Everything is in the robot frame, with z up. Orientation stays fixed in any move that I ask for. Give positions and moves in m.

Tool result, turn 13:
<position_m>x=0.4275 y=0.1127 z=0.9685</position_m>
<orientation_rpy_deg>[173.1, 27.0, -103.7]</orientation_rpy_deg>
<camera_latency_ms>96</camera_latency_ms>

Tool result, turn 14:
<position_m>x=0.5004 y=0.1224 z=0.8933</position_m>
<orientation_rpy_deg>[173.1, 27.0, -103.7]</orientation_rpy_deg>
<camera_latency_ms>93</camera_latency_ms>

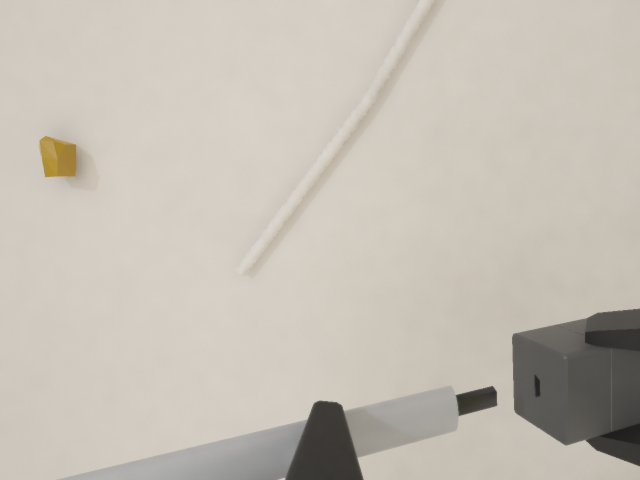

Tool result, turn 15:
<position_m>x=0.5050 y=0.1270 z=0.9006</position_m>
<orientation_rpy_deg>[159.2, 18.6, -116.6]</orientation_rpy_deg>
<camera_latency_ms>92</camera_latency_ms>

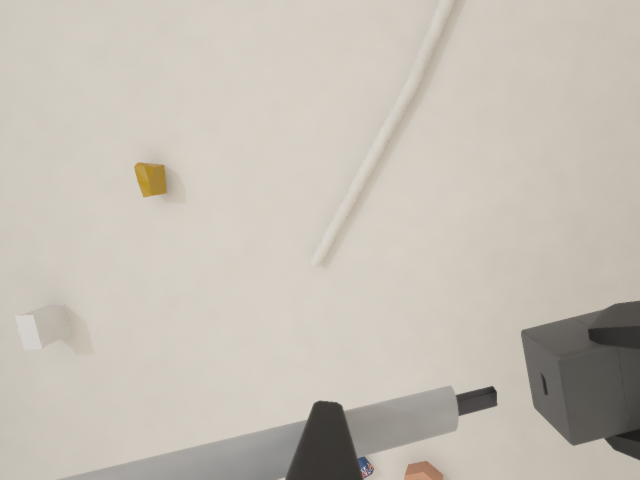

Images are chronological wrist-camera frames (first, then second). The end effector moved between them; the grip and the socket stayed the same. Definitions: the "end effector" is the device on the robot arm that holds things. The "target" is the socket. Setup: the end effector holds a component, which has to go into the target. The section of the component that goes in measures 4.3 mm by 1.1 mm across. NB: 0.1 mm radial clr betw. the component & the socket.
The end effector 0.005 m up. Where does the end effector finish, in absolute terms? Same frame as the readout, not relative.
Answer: x=0.5050 y=0.1270 z=0.9056
